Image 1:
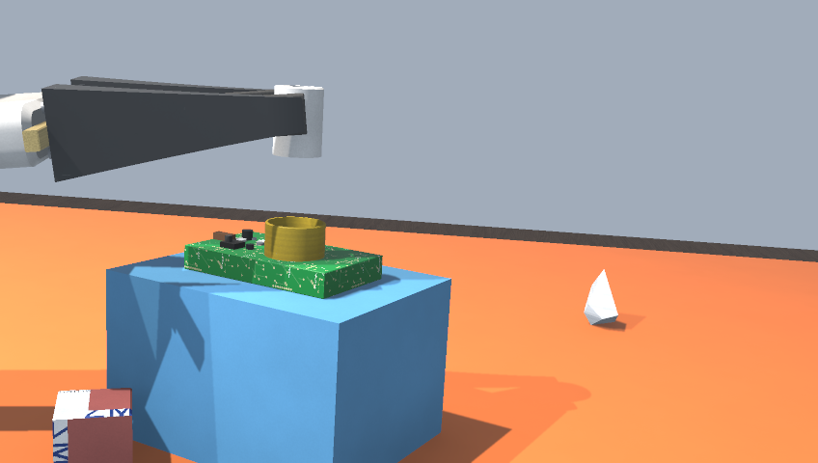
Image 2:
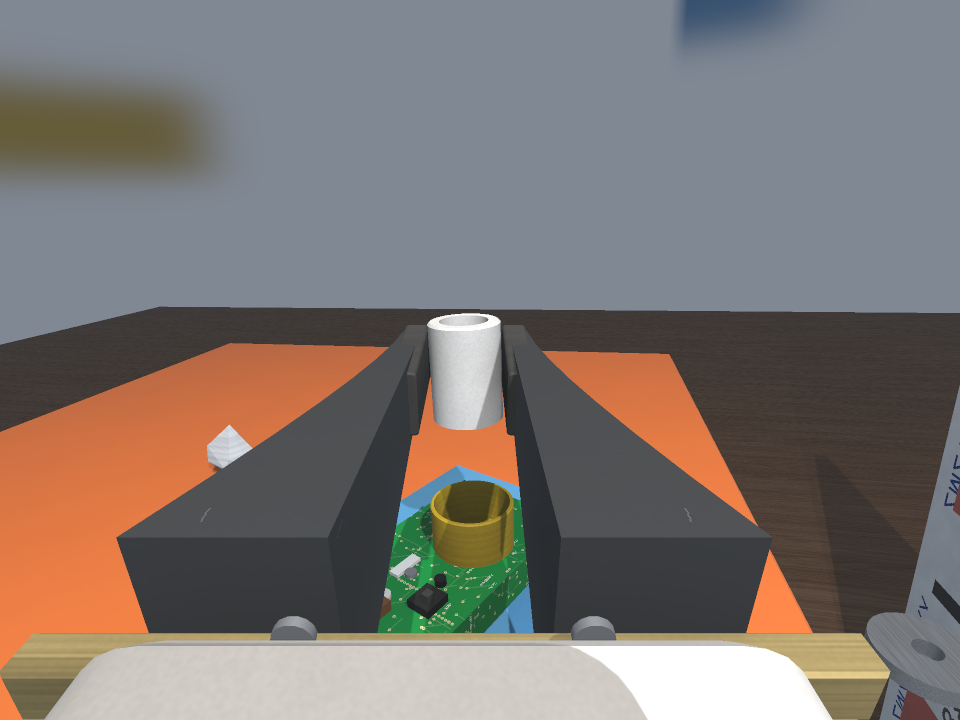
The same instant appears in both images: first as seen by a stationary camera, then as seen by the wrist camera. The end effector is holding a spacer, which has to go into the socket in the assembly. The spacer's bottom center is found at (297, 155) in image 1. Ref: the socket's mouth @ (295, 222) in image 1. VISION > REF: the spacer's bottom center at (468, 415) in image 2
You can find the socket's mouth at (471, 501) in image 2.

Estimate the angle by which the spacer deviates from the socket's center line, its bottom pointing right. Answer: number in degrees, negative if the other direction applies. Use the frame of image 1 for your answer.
0
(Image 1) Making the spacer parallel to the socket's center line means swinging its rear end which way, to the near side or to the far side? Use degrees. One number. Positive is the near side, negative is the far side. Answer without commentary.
0
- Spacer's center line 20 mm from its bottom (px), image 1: (298, 111)
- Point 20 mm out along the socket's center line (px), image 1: (297, 180)
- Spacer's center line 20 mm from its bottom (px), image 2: (465, 356)
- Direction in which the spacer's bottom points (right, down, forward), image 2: [0.04, 0.96, 0.28]
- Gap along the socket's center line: 31.6 mm
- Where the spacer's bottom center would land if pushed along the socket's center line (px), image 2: (471, 501)
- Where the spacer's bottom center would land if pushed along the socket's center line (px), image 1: (294, 222)
